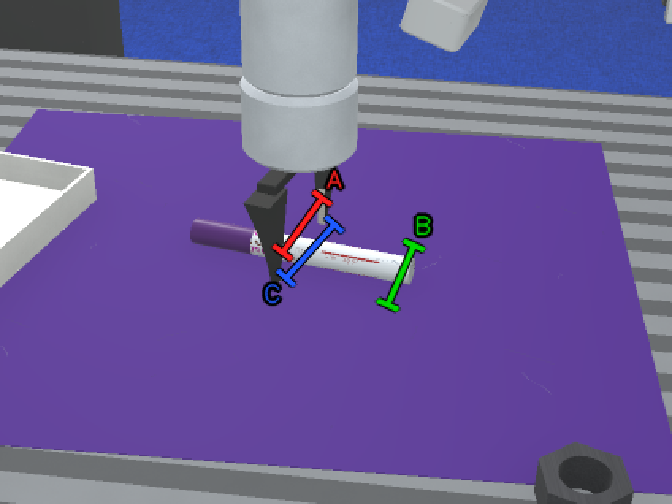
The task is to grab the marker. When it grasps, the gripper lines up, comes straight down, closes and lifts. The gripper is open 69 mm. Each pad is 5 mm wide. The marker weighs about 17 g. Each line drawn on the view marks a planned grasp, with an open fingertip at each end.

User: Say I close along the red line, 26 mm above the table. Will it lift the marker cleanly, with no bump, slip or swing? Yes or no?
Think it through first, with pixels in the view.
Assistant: Open fingertips: [282, 252] and [322, 198]
Way in: clear.
Between the pads: nothing. They close 10 mm short of it.
Answer: No
